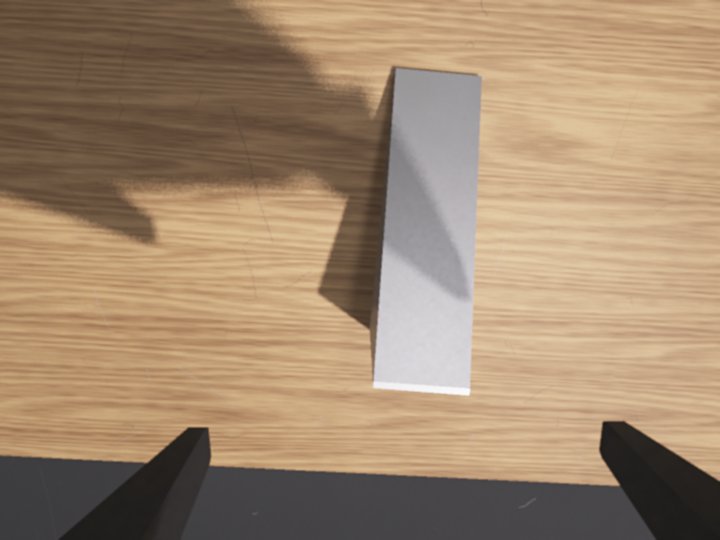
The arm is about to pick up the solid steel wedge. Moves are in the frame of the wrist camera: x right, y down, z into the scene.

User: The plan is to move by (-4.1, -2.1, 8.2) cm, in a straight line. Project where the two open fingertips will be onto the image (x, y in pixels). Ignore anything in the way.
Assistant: (163, 315) and (393, 312)

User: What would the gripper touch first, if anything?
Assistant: The solid steel wedge

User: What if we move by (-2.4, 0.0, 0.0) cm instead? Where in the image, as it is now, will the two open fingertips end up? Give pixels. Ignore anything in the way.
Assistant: (103, 441) and (494, 435)

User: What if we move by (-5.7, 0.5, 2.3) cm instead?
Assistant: (23, 433) and (351, 429)
